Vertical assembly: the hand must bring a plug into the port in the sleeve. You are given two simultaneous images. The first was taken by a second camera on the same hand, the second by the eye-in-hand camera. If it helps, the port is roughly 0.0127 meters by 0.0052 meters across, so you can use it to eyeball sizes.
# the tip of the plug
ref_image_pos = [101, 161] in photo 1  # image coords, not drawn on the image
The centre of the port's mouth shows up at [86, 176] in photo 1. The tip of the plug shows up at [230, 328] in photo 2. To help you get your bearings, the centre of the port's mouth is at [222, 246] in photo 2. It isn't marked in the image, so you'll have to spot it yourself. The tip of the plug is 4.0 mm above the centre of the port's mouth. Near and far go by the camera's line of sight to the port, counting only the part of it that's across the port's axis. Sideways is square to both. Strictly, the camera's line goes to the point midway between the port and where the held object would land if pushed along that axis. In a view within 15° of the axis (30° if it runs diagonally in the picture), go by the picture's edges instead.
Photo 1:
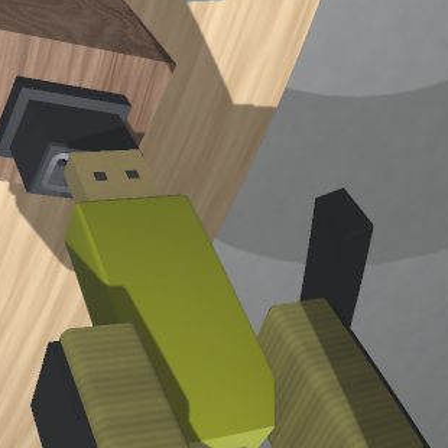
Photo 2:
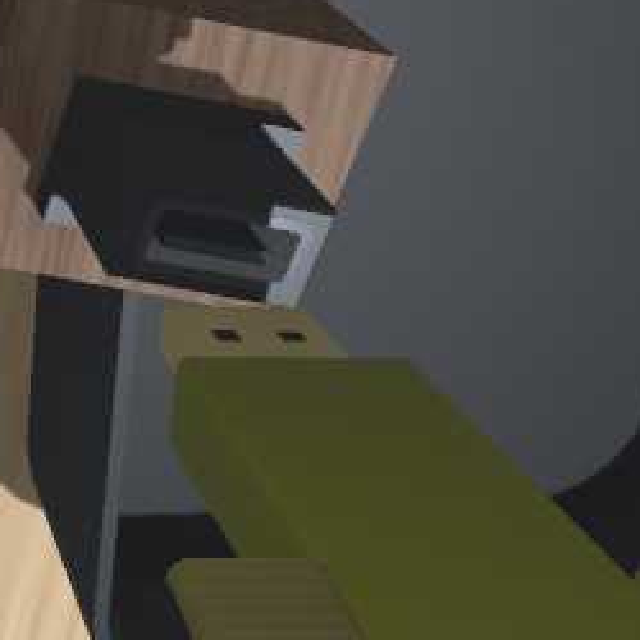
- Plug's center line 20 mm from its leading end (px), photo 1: [143, 257]
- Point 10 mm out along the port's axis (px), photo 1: [105, 215]
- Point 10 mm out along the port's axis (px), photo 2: [268, 308]
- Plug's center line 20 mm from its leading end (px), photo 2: [332, 457]
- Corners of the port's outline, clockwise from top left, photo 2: [163, 207], [302, 233], [281, 284], [143, 258]
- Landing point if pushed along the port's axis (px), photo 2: [213, 303]
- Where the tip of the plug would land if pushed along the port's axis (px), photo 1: [93, 146]

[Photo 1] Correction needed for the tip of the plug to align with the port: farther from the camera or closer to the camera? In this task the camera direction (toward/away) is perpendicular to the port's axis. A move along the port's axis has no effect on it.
Farther

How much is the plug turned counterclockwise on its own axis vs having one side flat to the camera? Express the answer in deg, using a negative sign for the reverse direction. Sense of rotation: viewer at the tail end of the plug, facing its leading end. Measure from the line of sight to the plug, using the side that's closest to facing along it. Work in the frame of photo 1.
-32

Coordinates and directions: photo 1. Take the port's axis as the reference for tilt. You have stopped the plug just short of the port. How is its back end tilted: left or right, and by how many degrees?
Left, 3°

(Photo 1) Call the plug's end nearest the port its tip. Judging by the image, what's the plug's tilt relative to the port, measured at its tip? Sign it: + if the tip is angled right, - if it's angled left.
3°

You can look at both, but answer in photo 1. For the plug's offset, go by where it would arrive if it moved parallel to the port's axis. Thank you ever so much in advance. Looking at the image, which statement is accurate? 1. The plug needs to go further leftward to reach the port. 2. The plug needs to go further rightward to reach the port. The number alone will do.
1

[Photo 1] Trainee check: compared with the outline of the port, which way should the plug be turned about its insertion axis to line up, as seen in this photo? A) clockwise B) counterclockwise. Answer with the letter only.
A

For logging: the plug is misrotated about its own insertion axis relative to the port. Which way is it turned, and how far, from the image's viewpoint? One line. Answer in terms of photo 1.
counterclockwise 11 degrees

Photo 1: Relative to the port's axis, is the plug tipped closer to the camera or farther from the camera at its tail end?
Farther

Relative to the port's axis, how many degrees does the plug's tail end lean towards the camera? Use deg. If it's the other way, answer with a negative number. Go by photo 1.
-5
